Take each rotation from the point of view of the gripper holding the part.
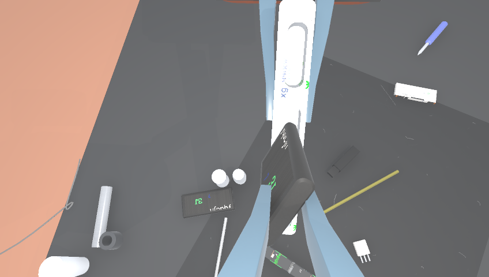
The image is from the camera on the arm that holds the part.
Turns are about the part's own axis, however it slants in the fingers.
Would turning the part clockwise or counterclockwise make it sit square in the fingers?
counterclockwise
